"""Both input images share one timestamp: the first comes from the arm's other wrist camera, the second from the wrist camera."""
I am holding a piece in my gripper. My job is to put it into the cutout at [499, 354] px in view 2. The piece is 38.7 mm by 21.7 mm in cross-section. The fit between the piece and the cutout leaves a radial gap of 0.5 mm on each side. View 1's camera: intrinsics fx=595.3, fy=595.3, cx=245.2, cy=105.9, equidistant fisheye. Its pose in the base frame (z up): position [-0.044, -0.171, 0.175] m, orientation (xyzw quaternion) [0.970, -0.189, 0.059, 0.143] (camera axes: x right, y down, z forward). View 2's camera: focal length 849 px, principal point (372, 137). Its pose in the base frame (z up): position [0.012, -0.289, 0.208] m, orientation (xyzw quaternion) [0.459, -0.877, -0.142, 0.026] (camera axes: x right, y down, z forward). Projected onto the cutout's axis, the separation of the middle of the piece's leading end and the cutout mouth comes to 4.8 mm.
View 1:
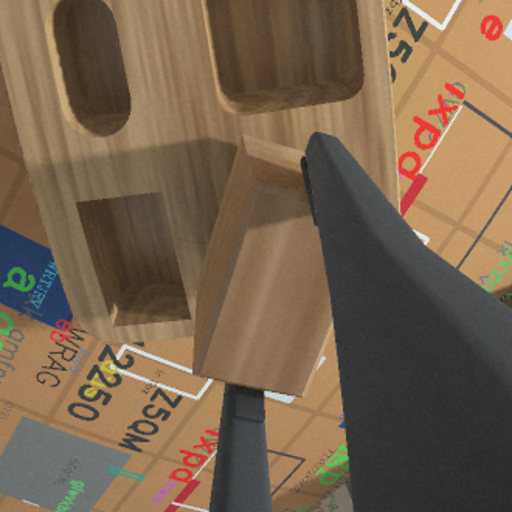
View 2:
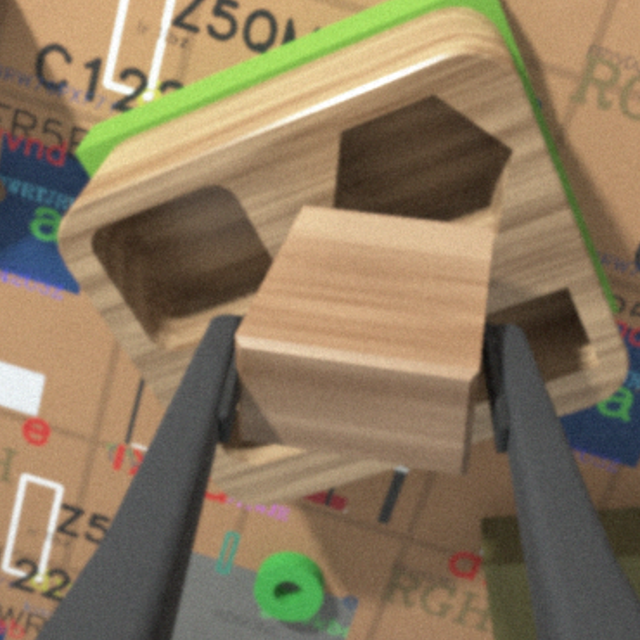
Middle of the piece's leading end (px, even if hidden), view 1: (261, 220)
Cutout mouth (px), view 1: (135, 264)
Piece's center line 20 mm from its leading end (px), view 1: (269, 249)
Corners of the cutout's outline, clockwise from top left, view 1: (75, 202), (161, 191), (191, 319), (113, 326)
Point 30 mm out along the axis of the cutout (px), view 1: (116, 333)
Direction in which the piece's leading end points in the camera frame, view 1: [-0.05, -0.13, 0.99]
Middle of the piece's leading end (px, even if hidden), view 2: (395, 259)
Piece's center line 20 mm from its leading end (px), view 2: (379, 316)
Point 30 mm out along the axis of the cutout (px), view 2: (517, 454)
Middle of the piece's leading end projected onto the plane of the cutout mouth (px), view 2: (395, 247)
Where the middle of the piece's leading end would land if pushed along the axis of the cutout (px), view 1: (261, 211)
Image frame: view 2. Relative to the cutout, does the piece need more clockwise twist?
No.
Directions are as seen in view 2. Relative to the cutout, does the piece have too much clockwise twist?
Yes.
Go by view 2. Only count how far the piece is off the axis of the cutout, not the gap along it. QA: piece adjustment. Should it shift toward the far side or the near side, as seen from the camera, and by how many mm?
Far side, 30 mm
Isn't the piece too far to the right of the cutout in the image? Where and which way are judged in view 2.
No
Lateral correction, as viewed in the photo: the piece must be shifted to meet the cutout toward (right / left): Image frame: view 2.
Right
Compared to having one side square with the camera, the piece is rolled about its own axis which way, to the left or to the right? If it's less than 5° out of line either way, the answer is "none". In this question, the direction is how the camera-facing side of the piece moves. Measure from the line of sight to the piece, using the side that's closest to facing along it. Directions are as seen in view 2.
Left
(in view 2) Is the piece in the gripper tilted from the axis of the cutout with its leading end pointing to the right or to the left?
Right
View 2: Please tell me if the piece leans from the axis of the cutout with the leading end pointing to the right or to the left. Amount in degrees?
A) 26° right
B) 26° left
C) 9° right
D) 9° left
C
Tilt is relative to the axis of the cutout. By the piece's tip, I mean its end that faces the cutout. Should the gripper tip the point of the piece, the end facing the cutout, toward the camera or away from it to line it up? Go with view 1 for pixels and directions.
Toward the camera
